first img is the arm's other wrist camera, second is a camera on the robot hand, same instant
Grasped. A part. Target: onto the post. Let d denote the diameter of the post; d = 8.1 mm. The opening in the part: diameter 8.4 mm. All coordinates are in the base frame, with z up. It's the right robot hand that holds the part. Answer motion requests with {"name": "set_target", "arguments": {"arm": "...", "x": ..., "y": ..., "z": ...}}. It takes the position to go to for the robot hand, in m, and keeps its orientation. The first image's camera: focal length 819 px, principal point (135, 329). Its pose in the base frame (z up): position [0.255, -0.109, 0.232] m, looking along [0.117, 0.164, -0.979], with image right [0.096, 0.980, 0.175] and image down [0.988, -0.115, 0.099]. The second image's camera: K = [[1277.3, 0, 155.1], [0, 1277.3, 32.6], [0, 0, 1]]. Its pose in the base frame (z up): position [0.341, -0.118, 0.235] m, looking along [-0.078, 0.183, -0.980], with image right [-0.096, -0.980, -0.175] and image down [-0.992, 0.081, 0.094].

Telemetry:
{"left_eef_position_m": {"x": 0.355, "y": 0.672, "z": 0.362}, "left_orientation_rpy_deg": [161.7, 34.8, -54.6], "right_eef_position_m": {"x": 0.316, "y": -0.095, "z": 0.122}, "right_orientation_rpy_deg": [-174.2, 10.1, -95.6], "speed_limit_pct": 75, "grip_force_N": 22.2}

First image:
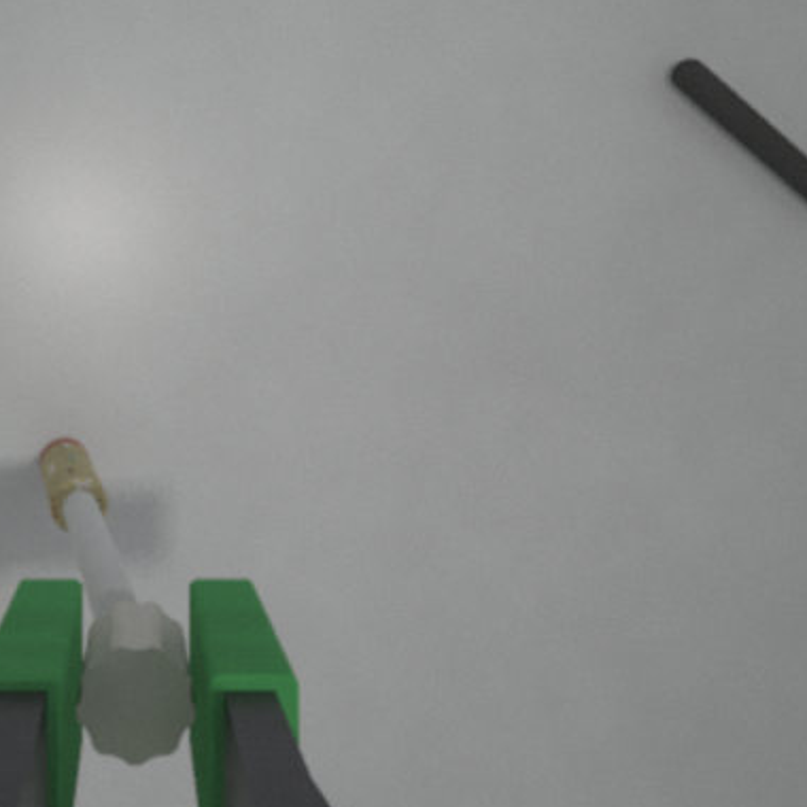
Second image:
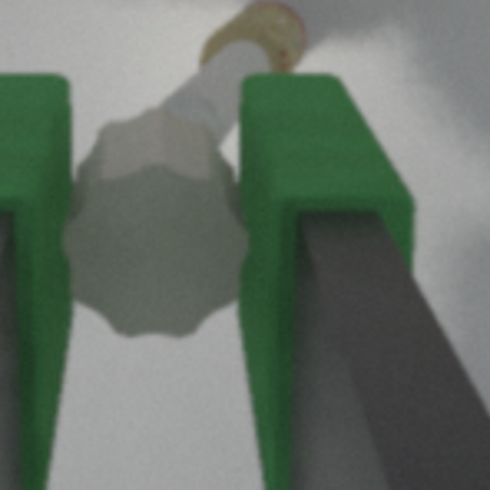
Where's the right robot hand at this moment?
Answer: {"x": 0.316, "y": -0.095, "z": 0.122}
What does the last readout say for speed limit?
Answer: 75%
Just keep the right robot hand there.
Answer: {"name": "set_target", "arguments": {"arm": "right", "x": 0.316, "y": -0.095, "z": 0.122}}
